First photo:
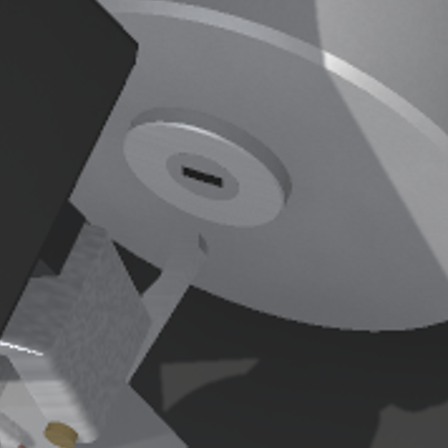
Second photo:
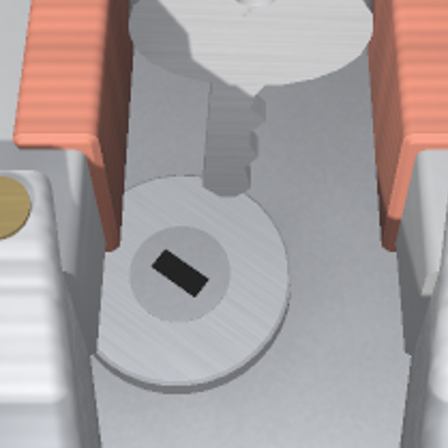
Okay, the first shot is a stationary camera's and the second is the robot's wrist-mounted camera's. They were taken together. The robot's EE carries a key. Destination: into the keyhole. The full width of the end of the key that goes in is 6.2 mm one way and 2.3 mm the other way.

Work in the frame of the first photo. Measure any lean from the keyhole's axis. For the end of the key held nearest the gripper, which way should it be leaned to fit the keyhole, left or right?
right

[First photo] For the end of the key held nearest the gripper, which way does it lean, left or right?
left

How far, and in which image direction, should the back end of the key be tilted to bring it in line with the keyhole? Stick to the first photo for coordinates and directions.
7° to the right

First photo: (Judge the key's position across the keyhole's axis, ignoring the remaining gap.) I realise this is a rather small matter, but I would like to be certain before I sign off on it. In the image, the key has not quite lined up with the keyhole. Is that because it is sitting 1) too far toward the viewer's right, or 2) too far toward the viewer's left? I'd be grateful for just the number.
1

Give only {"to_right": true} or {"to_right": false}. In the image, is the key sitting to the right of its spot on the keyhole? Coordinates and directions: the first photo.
{"to_right": true}

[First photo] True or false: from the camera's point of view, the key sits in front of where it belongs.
False

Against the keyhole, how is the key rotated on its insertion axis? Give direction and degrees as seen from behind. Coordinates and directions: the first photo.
Anticlockwise 36°

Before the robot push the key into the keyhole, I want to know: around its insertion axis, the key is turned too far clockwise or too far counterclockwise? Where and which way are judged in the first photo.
Too far counterclockwise
